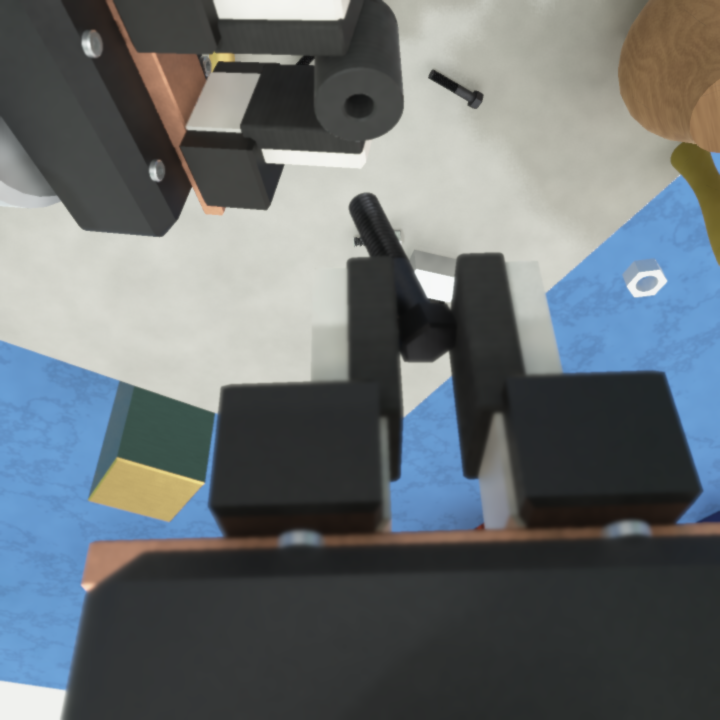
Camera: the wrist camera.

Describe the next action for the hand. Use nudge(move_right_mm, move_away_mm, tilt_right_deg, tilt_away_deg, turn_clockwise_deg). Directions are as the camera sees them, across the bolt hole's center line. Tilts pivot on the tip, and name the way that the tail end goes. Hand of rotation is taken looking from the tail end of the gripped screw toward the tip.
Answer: nudge(-0.1, -1.3, -17, 6, 0)
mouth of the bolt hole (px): [359, 107]
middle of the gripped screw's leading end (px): [362, 204]
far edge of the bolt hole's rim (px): [359, 120]
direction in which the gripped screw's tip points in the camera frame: [-0.30, -0.76, 0.57]
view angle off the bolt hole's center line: 40°
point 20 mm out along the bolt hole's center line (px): [361, 179]
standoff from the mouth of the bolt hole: 25.0 mm
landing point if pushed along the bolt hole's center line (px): [359, 113]
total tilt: 18°
